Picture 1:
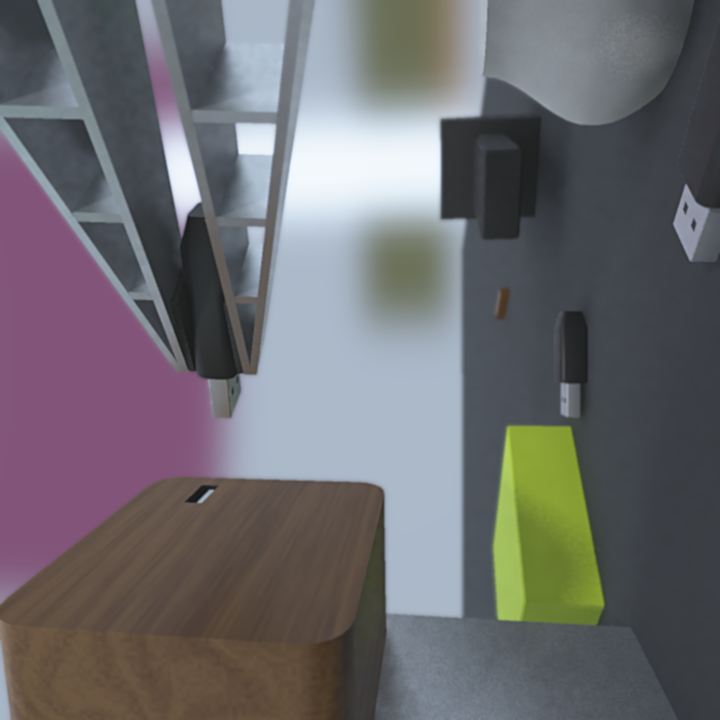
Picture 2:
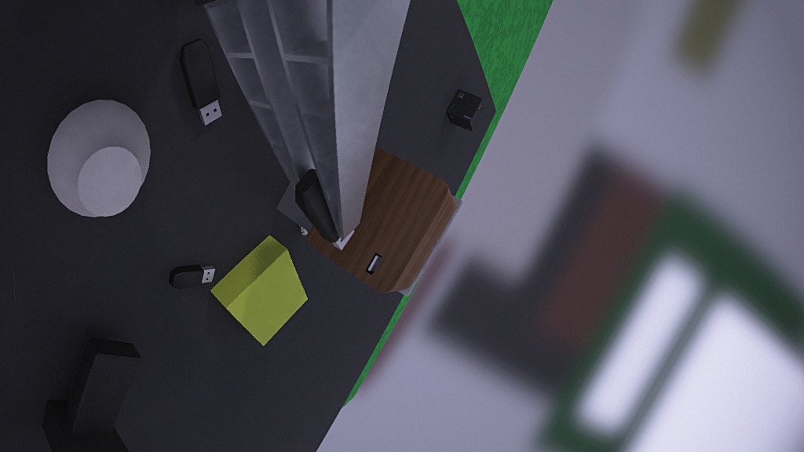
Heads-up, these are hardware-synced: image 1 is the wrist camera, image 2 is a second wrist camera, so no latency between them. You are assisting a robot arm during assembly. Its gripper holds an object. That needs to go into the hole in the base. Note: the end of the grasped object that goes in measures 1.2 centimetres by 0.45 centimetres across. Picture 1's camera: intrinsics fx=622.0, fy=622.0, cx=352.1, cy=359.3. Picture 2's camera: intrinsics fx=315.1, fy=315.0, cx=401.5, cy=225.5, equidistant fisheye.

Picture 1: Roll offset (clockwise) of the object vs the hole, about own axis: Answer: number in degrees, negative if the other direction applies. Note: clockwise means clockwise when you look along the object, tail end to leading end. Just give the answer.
-5

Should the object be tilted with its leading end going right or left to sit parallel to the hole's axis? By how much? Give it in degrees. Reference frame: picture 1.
3° left

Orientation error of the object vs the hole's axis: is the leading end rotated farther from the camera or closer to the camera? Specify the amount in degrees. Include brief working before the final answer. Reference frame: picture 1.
If it were straight, the object would be seen about 77° from end-on
It's seen about 56° from end-on
Its tail end leans 77 - 56 = 21° closer to the camera, so its leading end points farther from the camera
Answer: 21° farther

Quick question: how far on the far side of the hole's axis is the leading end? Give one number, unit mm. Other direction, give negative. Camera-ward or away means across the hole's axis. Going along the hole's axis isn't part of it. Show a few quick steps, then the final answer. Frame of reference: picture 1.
Picture 1: leading end at (227, 404), hole at (202, 493)
Picture 2: leading end at (344, 238), hole at (373, 263)
Let g be the gap along the axis, d the offset away from picture 1's camera, and s the offset to the right in picture 1
s ≈ 7.7 mm
In picture 1 it looks 20.7 mm out along the axis: 0.94 g + 0.35 d - 0.01 s = 20.7
In picture 2 it looks -10.7 mm across the axis (down is positive): 1.0 d - 0.06 s = -10.7
Solving: g = 25.9 mm, d = -10.2 mm
Answer: -10.2
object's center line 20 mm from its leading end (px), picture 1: (220, 332)
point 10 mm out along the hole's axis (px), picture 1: (199, 457)
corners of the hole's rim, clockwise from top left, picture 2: (375, 252), (382, 256), (371, 275), (365, 270)
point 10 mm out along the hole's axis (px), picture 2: (367, 263)
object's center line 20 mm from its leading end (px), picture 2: (331, 218)
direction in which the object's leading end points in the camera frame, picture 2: [0.14, 0.49, 0.86]
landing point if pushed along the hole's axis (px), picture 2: (364, 244)
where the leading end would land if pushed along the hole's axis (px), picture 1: (233, 505)

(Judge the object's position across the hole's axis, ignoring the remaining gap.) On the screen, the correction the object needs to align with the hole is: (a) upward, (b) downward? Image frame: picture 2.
(b) downward
